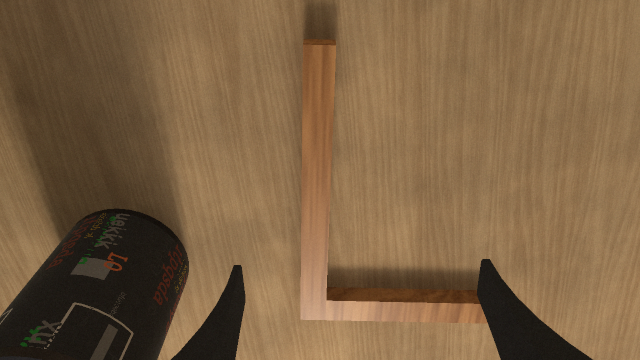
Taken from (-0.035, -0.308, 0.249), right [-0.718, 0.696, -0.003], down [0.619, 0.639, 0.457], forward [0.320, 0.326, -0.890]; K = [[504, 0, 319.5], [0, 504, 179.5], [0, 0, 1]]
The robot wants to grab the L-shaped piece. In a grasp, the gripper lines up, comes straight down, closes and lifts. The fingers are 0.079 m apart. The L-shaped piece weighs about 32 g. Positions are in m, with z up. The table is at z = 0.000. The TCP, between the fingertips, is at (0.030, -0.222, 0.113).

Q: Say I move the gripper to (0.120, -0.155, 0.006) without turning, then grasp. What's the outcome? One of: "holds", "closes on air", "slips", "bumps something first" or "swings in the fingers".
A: bumps something first

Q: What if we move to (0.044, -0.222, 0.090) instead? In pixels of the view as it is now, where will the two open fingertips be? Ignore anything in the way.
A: (227, 263) and (432, 258)

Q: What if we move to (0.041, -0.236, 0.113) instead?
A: (190, 277) and (426, 271)

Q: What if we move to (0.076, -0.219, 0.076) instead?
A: (189, 289) and (371, 285)

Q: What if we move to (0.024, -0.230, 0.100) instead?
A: (243, 234) and (468, 228)

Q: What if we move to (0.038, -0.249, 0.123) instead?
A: (155, 265) and (413, 259)

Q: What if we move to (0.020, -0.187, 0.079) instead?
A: (333, 263) and (525, 259)

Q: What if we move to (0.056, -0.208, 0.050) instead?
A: (247, 244) and (414, 240)
